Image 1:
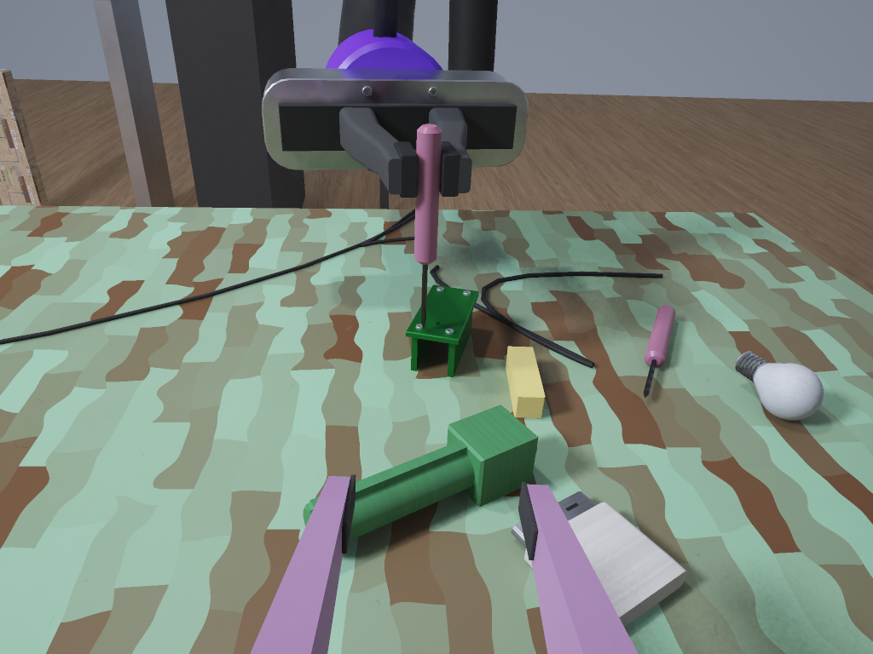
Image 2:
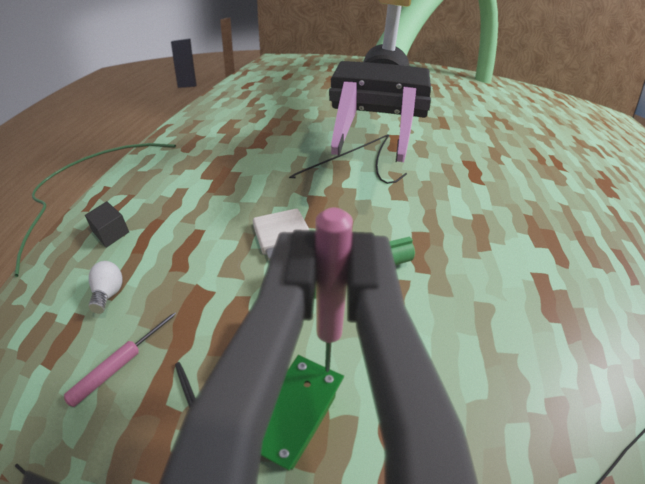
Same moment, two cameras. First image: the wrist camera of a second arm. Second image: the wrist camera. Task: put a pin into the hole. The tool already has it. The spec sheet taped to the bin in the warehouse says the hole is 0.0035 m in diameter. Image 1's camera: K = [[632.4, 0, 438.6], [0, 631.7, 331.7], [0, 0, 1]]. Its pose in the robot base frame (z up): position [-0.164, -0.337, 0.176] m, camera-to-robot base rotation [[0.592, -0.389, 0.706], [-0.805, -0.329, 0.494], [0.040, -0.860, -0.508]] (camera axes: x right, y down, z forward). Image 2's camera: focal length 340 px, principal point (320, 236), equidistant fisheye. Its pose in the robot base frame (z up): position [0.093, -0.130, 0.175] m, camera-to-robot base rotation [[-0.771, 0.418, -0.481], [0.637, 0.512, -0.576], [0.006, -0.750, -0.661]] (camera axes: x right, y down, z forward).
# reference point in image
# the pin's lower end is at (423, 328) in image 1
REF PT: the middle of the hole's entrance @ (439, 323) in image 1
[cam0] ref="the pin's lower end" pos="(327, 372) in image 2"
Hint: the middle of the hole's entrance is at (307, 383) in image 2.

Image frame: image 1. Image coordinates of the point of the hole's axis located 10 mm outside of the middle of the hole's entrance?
(440, 305)
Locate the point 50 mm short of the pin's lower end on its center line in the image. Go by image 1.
(426, 228)
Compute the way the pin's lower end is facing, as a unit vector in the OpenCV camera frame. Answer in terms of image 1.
[-0.04, 0.86, 0.51]
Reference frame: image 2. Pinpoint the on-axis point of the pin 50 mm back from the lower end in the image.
(330, 311)
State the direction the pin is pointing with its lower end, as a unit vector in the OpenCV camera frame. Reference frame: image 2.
[-0.01, 0.75, 0.66]
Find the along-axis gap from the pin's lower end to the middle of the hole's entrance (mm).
1.4 mm
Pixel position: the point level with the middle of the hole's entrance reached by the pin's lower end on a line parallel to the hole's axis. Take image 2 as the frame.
(327, 373)
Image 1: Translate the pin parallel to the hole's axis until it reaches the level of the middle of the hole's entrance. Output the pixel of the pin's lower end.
(423, 330)
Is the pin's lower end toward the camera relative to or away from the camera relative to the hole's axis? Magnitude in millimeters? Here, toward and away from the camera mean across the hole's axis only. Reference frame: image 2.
Away, 5.4 mm
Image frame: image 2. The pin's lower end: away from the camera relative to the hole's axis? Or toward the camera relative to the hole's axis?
Away
